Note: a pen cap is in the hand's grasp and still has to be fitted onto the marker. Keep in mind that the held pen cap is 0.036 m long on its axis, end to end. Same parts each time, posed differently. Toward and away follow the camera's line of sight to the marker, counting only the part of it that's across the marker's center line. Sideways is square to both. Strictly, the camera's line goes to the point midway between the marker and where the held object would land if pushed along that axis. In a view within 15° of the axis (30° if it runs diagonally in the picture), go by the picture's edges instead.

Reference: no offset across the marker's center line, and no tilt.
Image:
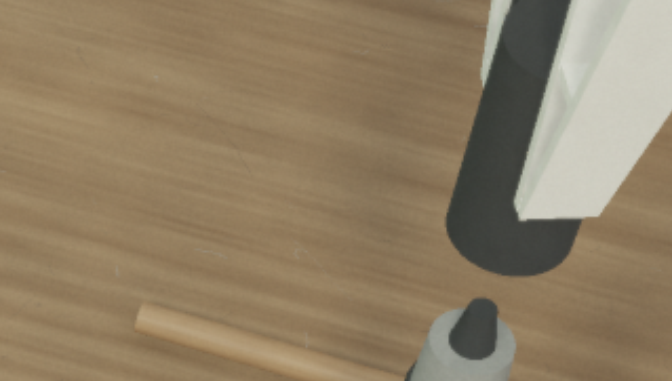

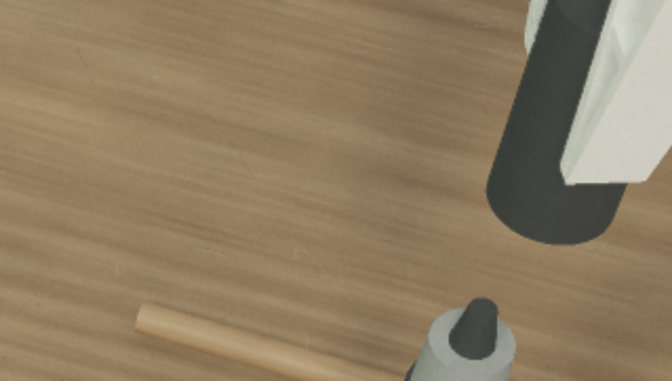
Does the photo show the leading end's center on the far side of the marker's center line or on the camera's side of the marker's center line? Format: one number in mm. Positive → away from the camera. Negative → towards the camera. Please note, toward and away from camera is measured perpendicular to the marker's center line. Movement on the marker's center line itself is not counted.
+2.2

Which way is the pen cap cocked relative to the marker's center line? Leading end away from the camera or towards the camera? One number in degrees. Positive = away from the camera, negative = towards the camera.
-1.8
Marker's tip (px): [483, 308]

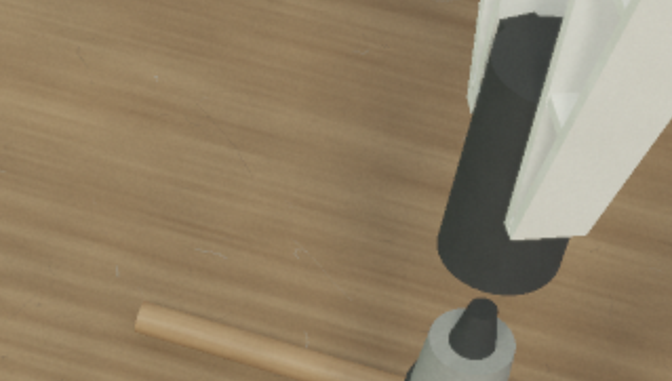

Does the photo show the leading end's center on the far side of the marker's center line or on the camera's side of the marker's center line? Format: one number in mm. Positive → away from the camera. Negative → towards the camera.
+4.0

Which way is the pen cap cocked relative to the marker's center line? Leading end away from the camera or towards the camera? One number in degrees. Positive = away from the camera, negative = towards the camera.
-1.5
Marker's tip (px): [483, 308]

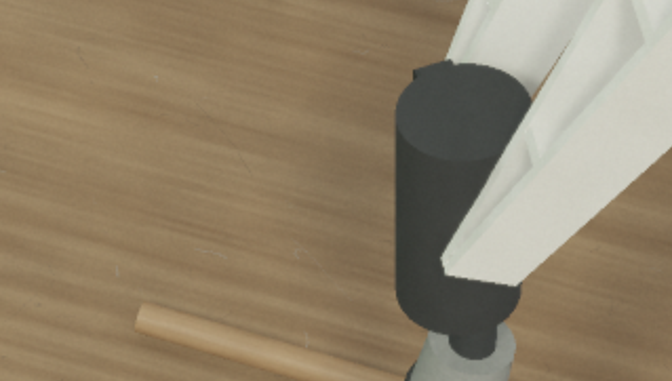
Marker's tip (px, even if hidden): [483, 308]
